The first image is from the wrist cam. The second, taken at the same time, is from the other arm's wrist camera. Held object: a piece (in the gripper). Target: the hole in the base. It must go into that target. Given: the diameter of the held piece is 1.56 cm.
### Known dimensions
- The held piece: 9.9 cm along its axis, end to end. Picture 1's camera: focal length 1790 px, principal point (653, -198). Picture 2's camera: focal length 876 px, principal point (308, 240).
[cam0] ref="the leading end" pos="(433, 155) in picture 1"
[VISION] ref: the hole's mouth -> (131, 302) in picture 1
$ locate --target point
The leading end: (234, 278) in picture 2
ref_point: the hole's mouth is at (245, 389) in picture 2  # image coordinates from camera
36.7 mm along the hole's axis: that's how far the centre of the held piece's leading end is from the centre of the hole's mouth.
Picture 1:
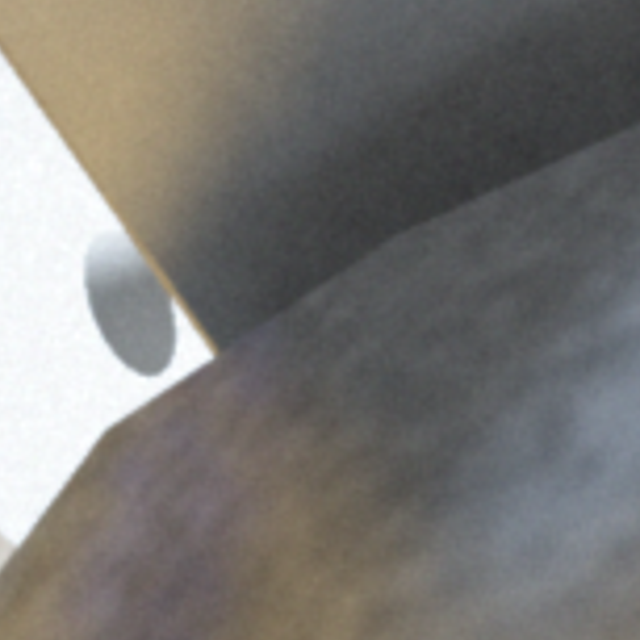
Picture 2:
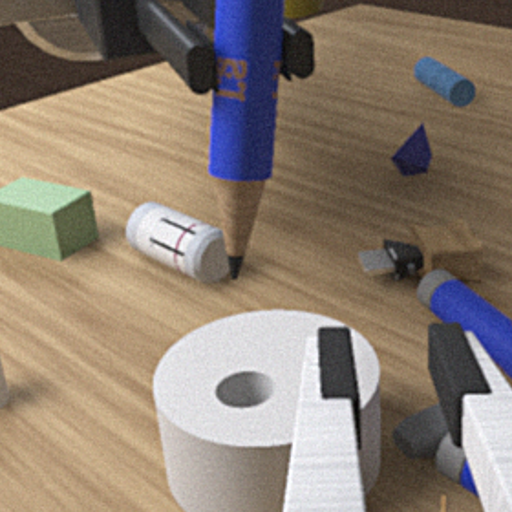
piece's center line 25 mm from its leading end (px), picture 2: (240, 183)
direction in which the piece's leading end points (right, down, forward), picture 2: [-0.08, 0.95, 0.30]
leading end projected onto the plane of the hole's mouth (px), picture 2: (246, 394)
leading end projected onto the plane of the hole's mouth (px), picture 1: (140, 292)

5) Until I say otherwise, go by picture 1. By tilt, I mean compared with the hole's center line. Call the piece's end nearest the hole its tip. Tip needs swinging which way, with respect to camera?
Toward the camera.

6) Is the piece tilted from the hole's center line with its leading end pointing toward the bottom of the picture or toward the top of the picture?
down

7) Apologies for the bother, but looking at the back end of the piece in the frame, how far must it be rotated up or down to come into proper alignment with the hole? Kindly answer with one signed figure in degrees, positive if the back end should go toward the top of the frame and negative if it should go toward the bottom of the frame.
-7°

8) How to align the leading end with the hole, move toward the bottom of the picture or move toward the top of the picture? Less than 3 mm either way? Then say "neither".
neither

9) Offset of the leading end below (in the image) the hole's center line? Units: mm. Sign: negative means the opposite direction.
-1

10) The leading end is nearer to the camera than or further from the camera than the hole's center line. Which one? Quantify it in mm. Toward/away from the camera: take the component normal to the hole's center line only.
further, 3 mm

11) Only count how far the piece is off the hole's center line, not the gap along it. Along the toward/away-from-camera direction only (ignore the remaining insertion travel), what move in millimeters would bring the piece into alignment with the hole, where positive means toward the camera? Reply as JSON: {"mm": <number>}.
{"mm": 3}
